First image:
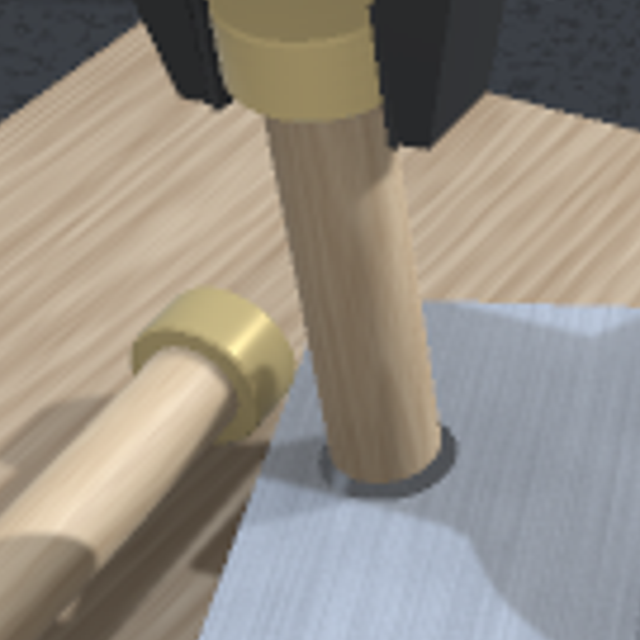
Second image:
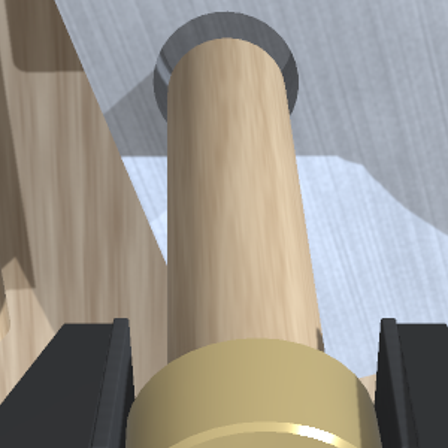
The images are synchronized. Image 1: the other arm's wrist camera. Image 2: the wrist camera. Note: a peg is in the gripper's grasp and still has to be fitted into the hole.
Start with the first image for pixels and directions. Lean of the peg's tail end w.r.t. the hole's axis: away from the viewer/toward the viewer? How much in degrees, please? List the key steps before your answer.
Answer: Leading end at [385, 443]
50 mm back along its center line: [333, 141]
If it were straight, that would be at [334, 119]
The difference has a component of 20.2 px toward the viewer
At about 4.59 px/mm, that's 20.2 / 4.59 = 4.4 mm
Its tail end leans asin(4.4 / 50) = 5° that way, so its leading end points away from the viewer
Answer: Toward, 5°
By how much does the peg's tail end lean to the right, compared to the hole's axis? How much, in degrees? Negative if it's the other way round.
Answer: -1
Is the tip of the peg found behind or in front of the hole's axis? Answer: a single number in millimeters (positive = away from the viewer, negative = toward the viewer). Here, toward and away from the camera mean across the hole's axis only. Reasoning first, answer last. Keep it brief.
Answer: The first image: leading end at [385, 443], hole at [388, 455]
The second image: leading end at [226, 94], hole at [226, 84]
Let g be the gap along the axis, d the offset away from the first image's camera, and s the offset to the right in the first image
s ≈ -0.1 mm
In the first image it looks 1.6 mm out along the axis: 0.77 g + 0.64 d = 1.6
In the second image it looks 1.1 mm out along the axis: 0.38 g - 0.74 d - 0.55 s = 1.1
Solving: g = 2.3 mm, d = -0.2 mm
Answer: -0.2
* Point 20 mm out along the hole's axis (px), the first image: [369, 335]
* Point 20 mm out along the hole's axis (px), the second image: [224, 156]
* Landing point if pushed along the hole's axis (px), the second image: [226, 87]
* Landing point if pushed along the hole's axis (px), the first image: [387, 457]
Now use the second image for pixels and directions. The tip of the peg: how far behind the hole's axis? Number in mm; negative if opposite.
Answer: 0.3
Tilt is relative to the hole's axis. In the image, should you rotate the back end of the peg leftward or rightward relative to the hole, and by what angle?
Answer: Leftward, 3°
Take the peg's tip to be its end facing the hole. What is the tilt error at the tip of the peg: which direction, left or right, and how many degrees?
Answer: Left, 3°
